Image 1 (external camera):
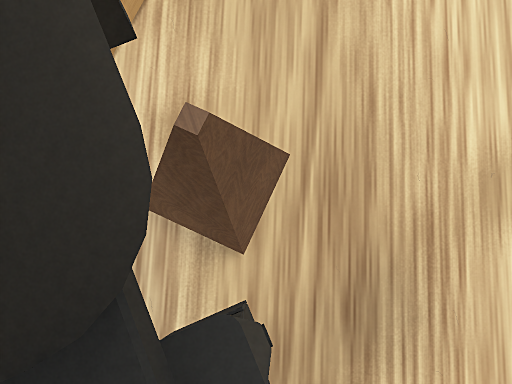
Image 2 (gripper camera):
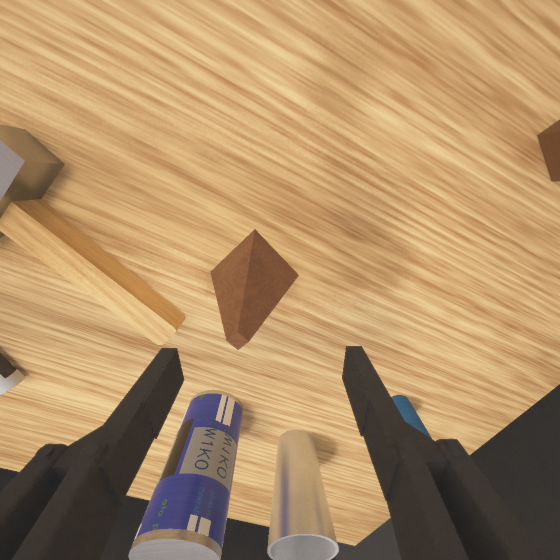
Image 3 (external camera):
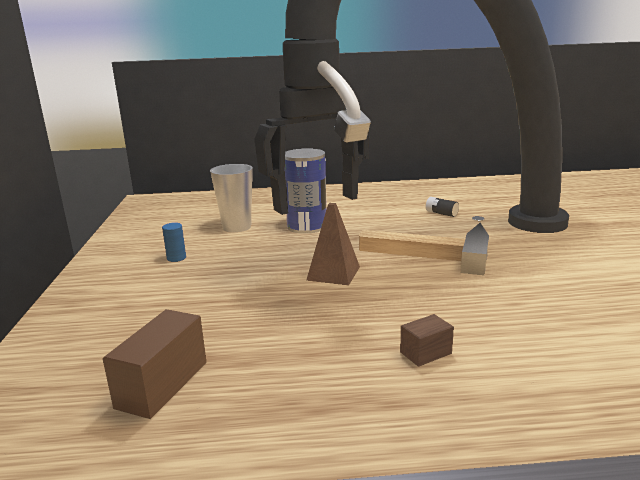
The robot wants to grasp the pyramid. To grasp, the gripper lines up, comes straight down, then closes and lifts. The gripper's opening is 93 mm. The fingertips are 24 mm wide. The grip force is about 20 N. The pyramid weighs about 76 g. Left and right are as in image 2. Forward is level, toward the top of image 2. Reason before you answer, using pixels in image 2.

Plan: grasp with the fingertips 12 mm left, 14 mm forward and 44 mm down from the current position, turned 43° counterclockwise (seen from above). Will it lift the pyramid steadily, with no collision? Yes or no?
Open fingertips: (207, 340) and (296, 262)
Their height above the table: 51 mm
Way in: clear.
The fingers overlap it by 47 mm from their tips.
Width at the pads: 31 mm
Once gripped, the pads press on it about 15° from head-on.
Weight: about 76 g
Center of mass: (251, 286), 3 mm horizontally from the middle of where it's gripped
The pads can hold that.
Answer: Yes
